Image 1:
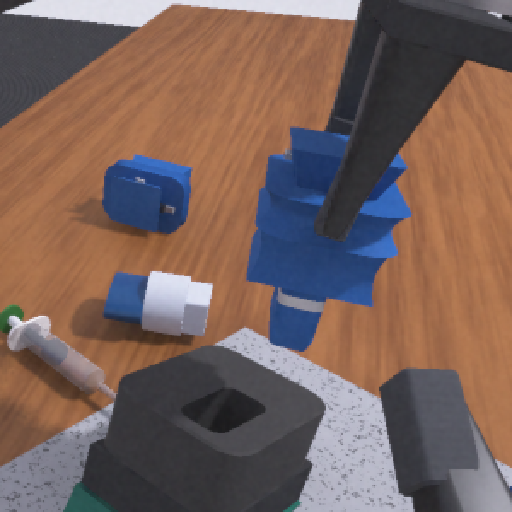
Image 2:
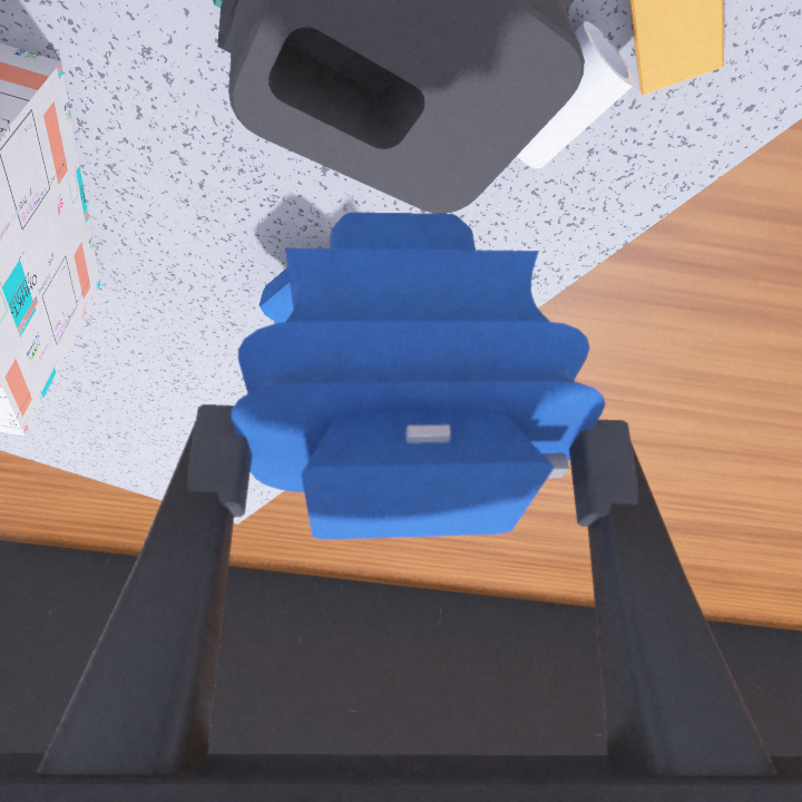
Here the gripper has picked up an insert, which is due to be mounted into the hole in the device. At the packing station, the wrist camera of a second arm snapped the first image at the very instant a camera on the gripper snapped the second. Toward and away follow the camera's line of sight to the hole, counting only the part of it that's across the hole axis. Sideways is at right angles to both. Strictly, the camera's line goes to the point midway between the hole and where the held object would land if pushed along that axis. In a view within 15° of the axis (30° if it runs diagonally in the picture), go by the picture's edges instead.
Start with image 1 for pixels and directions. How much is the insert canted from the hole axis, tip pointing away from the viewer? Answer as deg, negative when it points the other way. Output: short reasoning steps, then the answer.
If it were straight, the insert would be seen about 69° from end-on
It's seen about 66° from end-on
Its back end leans 69 - 66 = 3° toward the viewer, so its tip points away from the viewer
=> 3

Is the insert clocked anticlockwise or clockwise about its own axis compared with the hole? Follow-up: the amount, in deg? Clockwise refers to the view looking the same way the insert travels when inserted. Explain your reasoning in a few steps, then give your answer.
Across its tip, its midline runs from [269, 327] to [305, 335]
Matched to the hole, that would run from [271, 324] to [303, 339]
So it's rolled about 30° anticlockwise
=> Anticlockwise, 30 deg

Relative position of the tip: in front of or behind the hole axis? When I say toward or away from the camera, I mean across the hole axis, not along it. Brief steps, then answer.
Image 1: tip at [287, 331], hole at [224, 409]
Image 2: tip at [400, 234], hole at [349, 94]
Let g be the gap along the axis, d the offset away from image 1's camera, and s the offset to the right in image 1
s ≈ 10.2 mm
In image 1 it looks 28.7 mm out along the axis: 0.88 g + 0.47 d - 0.01 s = 28.7
In image 2 it looks 7.6 mm across the axis (right is positive): 0.98 d - 0.19 s = 7.6
Solving: g = 27.5 mm, d = 9.7 mm
=> Behind

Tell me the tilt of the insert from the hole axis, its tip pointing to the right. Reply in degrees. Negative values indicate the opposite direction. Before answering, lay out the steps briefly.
Tip at [287, 331]
50 mm back along its center line: [336, 171]
If it were straight, that would be at [344, 171]
The difference has a component of 7.8 px to the left
At about 3.82 px/mm, that's 7.8 / 3.82 = 2.0 mm
Its back end leans asin(2.0 / 50) = 2° that way, so its tip points to the right
=> 2

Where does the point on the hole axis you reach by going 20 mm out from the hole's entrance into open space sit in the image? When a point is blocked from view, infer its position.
[242, 354]

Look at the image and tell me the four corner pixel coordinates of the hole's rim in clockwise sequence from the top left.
[175, 409], [229, 385], [271, 408], [218, 436]

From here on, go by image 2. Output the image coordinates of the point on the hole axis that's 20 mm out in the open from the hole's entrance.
[355, 162]

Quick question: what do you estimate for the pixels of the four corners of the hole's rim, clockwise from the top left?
[296, 17], [434, 97], [391, 155], [260, 91]

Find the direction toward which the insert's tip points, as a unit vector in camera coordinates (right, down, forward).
[-0.06, -0.85, 0.52]

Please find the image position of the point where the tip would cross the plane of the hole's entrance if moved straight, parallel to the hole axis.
[387, 141]

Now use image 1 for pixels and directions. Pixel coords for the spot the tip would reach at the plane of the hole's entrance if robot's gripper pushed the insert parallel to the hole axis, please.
[260, 406]

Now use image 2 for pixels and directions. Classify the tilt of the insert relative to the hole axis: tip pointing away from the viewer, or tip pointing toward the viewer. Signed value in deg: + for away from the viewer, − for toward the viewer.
3

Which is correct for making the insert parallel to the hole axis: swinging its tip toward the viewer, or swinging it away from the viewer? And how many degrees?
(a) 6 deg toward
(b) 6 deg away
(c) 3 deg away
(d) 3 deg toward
d
